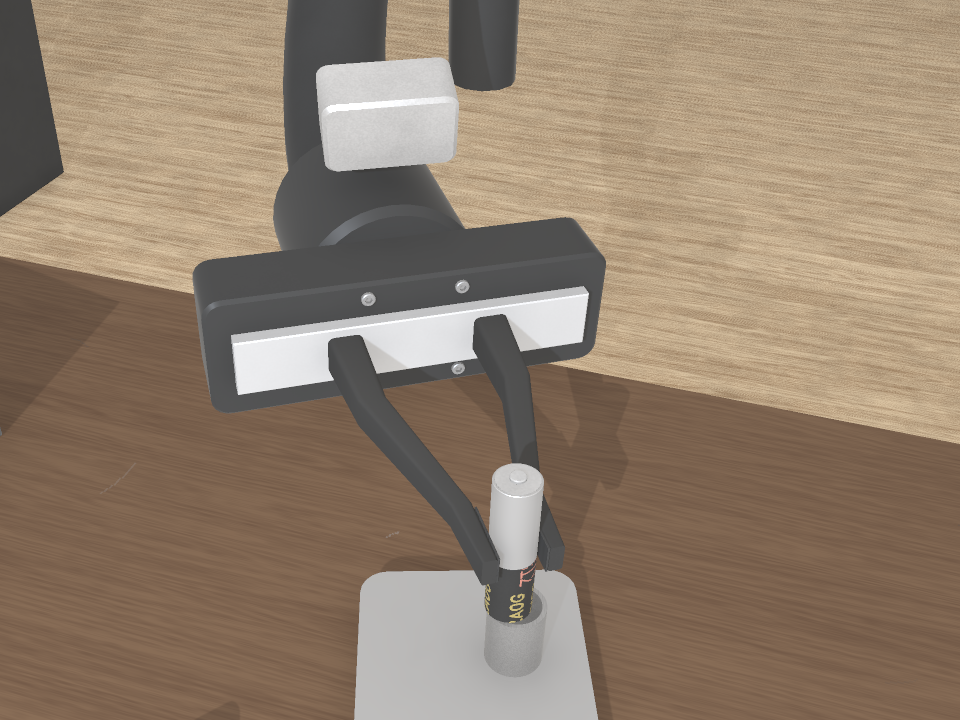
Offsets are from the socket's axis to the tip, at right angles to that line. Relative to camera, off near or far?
Near
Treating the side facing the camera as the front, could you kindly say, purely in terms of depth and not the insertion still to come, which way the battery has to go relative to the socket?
Toward the back
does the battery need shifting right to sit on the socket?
yes
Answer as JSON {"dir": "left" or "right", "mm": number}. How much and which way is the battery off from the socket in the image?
{"dir": "left", "mm": 2.7}
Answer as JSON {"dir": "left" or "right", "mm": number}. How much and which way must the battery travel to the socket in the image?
{"dir": "right", "mm": 2.7}
